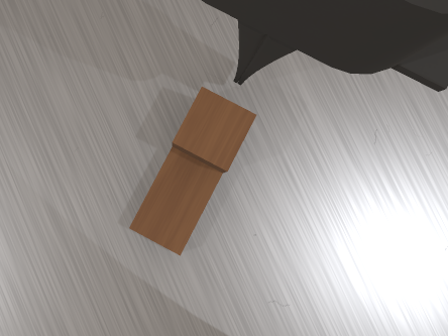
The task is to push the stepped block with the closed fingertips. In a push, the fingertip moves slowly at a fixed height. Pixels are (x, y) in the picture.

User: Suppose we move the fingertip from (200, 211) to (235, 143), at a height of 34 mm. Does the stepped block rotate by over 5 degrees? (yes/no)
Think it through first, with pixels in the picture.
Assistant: In the picture, it goes mostly up.
The center of mass is at (198, 157).
The push's line passes right of the center of mass.
Pushing up, right of the center of mass, turns it counterclockwise.
Answer: yes
